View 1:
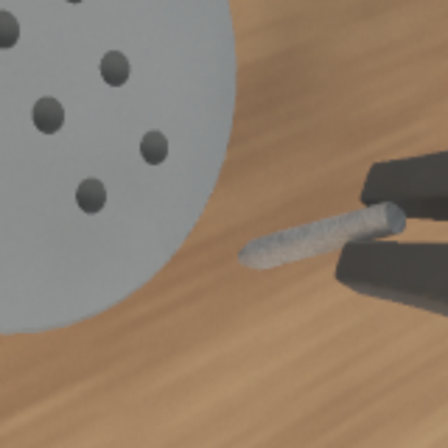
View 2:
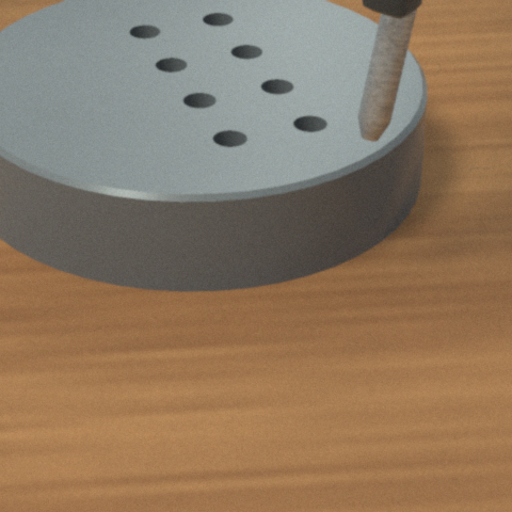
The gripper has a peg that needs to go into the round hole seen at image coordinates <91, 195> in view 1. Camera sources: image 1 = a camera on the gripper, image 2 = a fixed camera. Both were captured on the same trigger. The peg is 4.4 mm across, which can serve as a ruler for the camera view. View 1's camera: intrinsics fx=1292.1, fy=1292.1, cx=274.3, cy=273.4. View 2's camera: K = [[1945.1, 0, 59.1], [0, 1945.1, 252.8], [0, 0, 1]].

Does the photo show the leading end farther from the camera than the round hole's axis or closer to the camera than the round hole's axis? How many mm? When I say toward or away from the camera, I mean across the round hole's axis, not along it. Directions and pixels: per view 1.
Farther, 21.3 mm

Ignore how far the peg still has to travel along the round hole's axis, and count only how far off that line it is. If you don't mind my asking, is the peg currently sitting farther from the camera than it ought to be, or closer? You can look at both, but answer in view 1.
farther

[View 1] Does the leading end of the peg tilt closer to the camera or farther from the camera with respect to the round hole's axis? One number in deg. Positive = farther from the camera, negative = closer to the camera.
-7

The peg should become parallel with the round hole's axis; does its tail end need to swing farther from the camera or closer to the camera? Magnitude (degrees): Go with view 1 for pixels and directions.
Closer, 7 degrees

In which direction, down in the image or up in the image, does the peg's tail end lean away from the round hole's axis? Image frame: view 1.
Up

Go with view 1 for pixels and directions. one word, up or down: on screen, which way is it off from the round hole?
down
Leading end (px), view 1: (243,257)
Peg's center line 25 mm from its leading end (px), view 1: (385,219)
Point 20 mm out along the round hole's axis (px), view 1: (183,199)
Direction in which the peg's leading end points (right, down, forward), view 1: [-0.75, 0.19, 0.64]
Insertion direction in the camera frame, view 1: [-0.67, -0.07, 0.74]
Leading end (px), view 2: (369,138)
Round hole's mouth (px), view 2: (230,138)
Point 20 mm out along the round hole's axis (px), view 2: (231,11)
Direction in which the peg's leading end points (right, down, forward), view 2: [-0.16, 0.92, 0.35]
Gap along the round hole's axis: 7.1 mm
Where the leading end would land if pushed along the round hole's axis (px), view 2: (366,183)
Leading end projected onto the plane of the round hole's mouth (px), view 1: (211,255)

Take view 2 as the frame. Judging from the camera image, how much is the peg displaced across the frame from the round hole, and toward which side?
19.2 mm toward the right

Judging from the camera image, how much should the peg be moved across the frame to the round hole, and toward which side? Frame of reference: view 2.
19.2 mm toward the left
